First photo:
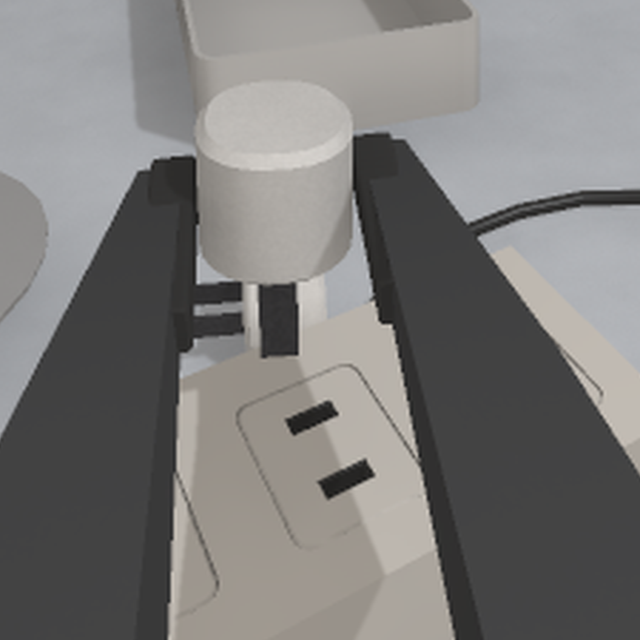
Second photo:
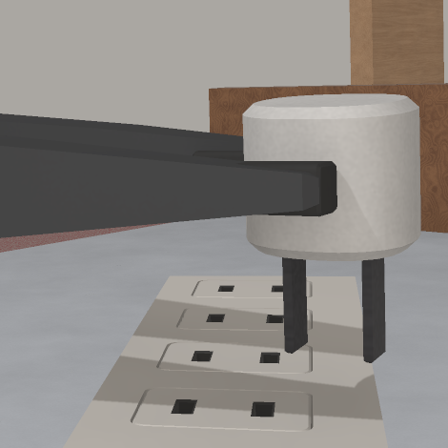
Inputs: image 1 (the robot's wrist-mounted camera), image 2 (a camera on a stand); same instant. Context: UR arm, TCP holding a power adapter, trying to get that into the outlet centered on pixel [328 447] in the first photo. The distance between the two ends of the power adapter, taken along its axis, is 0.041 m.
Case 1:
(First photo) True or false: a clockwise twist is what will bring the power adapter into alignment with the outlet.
False
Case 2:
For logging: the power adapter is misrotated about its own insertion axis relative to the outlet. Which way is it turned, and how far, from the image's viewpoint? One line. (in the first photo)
clockwise 20 degrees
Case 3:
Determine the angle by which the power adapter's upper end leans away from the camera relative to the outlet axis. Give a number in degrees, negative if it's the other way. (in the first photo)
1
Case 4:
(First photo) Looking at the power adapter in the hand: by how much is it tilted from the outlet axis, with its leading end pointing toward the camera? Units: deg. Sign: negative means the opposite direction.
1
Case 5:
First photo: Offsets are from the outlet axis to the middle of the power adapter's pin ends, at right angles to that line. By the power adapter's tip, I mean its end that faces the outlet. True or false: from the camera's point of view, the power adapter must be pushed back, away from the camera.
False
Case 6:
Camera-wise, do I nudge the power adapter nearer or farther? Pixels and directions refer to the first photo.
nearer
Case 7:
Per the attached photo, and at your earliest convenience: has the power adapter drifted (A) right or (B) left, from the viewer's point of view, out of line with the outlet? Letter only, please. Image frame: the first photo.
B
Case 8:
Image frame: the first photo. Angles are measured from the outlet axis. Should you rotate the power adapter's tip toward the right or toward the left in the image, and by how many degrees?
Toward the right, 2°
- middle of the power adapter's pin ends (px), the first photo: [277, 326]
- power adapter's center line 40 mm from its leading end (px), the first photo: [274, 119]
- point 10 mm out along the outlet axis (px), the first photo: [326, 396]
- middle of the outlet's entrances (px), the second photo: [223, 407]
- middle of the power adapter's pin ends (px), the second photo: [334, 353]
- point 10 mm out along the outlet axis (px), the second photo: [221, 348]
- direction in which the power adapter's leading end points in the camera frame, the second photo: [0.06, 0.99, 0.13]
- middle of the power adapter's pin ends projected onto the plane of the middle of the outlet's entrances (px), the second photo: [336, 410]
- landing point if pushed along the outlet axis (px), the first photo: [280, 371]
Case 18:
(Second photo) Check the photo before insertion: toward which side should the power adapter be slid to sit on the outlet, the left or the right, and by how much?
The left, 17.7 mm
